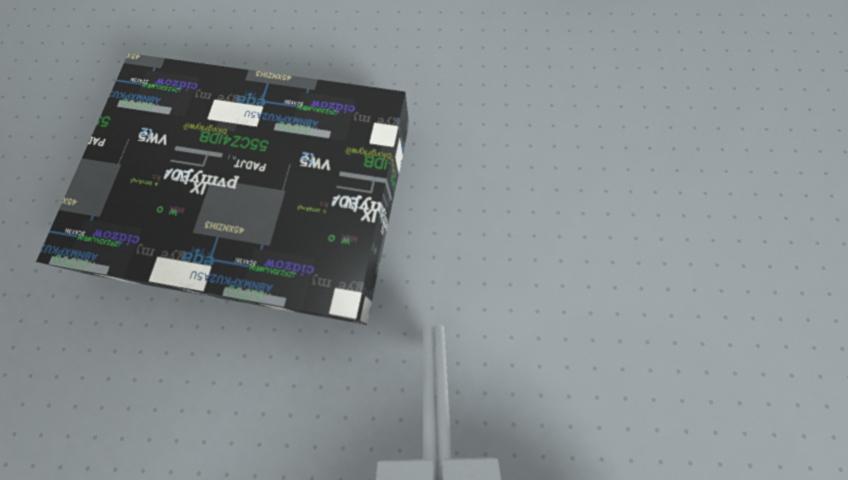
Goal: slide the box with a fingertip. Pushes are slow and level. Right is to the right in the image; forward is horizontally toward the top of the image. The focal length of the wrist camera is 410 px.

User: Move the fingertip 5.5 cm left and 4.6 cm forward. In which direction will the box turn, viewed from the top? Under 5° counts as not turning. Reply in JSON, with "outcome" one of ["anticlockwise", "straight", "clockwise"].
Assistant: {"outcome": "straight"}
